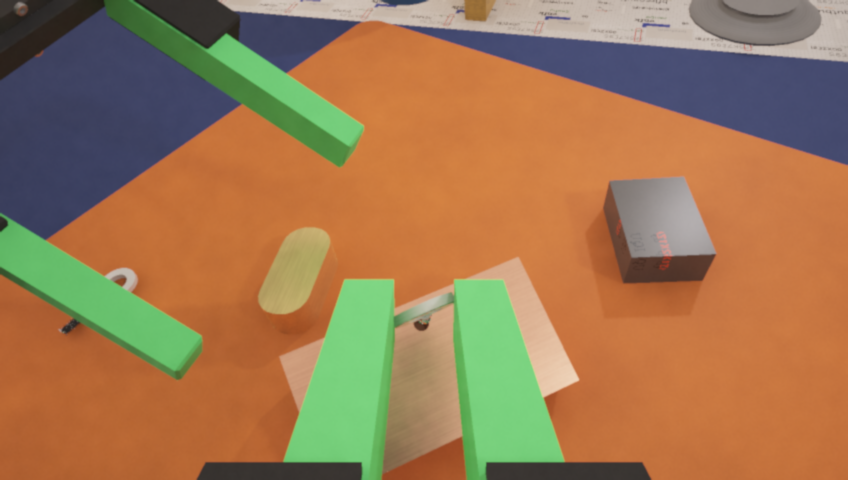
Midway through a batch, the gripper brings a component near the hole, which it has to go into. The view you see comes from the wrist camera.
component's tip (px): (424, 317)
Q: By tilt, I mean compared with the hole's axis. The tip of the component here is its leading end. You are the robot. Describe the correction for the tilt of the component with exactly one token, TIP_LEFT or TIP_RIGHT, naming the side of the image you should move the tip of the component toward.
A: TIP_LEFT
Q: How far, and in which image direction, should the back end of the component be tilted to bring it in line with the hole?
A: 5° to the right
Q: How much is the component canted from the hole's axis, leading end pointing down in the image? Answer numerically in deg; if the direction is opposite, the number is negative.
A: -5
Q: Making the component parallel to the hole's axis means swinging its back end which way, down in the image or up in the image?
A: up
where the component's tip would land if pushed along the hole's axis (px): (419, 325)
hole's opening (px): (421, 323)
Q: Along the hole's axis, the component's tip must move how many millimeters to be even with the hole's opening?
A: Unclear when looking along the axis: about 14 to 36 mm. A side view would help.
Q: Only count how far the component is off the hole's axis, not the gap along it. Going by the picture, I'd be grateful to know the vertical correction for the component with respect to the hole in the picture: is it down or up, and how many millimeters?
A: Up, 1.0 mm
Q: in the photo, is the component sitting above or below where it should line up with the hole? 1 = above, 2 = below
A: 2
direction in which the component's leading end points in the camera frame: [0.00, 0.20, 0.98]
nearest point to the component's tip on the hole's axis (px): (426, 314)
